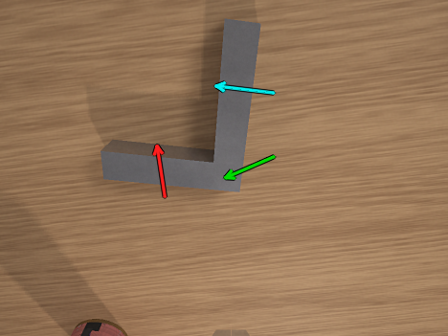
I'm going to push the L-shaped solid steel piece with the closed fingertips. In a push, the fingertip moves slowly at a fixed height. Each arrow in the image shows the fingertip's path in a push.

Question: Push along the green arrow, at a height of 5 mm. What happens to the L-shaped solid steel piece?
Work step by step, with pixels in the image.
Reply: The push goes from [273, 156] to [225, 177].
In the image, it goes mostly left.
The center of mass is at [201, 135]. Projected to the push's height, it's at [202, 131].
The push's line passes below the center of mass.
Pushing left, below the center of mass, turns it clockwise.
Answer: It slides, and turns clockwise by about 20° (seen from above).
